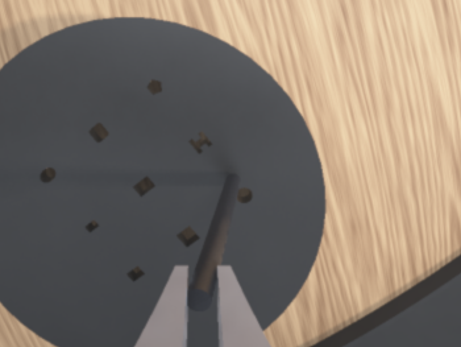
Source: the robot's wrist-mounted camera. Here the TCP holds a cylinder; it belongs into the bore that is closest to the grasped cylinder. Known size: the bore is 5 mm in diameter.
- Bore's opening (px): (244, 195)
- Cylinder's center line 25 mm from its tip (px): (224, 210)
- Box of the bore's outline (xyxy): [235, 187, 252, 203]
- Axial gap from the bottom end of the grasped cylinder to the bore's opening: 2.0 mm
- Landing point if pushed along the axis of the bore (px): (232, 178)
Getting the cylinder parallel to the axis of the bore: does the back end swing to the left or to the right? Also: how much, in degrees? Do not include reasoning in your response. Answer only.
8 deg right
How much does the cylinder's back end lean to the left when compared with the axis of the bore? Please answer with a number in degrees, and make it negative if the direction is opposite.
8
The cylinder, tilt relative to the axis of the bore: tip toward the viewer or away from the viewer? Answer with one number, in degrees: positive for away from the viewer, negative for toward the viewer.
2
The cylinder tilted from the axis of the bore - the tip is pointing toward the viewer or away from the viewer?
Away
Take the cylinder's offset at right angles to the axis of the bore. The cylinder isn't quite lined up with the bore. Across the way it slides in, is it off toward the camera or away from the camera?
toward
